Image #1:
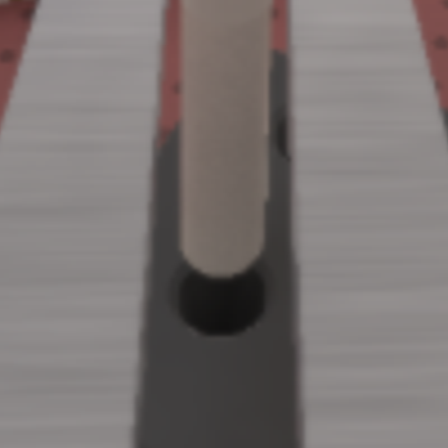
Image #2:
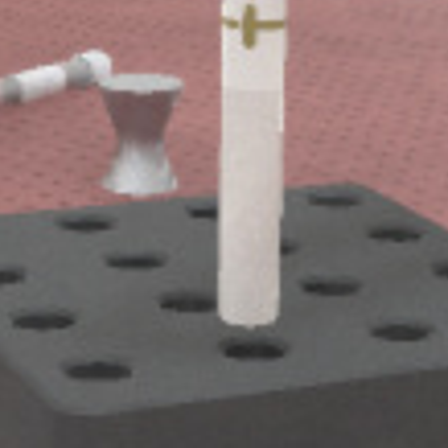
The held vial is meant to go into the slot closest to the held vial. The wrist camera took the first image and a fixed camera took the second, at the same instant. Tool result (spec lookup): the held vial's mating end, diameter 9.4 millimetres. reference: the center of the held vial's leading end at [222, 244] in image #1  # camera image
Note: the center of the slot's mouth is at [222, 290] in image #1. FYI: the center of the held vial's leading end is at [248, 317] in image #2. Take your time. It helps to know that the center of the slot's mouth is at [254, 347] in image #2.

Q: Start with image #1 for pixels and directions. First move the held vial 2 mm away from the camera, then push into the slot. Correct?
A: Not yet. That move goes the wrong way. Move the held vial 2 mm towards the camera. Then push it straight in.
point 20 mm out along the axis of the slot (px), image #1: [225, 164]
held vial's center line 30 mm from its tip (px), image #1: [226, 46]
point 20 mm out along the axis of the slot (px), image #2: [256, 226]
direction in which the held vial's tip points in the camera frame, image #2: [-0.04, 0.96, 0.28]
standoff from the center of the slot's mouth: 5 mm
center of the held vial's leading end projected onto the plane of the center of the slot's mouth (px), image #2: [247, 350]
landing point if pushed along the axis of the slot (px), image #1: [221, 277]
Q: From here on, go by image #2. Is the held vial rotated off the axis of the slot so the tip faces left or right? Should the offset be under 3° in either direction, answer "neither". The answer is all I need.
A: neither
